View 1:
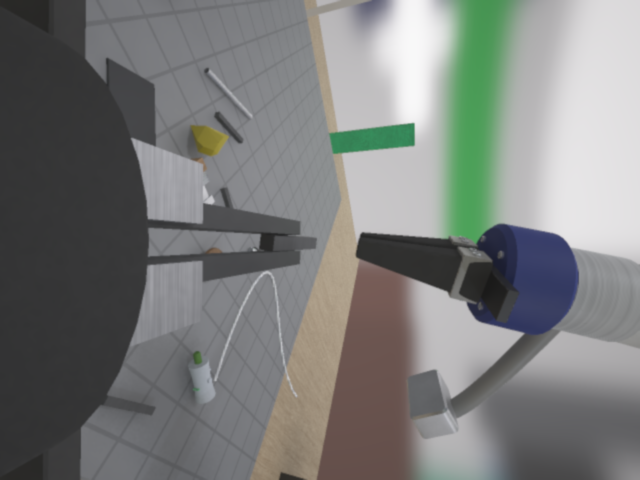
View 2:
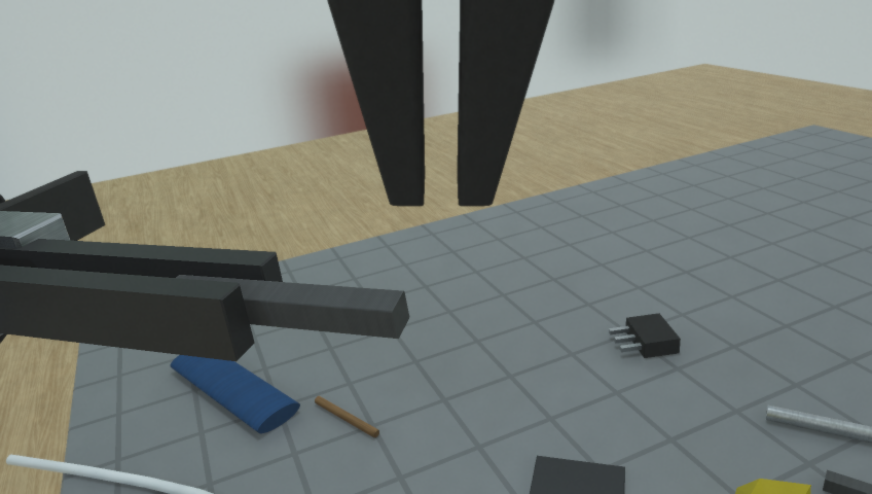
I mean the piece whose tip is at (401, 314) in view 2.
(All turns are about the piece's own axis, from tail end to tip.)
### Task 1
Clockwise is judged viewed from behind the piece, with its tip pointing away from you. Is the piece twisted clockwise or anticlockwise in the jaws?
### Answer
Clockwise
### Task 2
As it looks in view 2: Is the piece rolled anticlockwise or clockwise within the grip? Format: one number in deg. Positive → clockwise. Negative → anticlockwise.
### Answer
-7
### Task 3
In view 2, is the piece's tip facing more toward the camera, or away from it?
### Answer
Toward
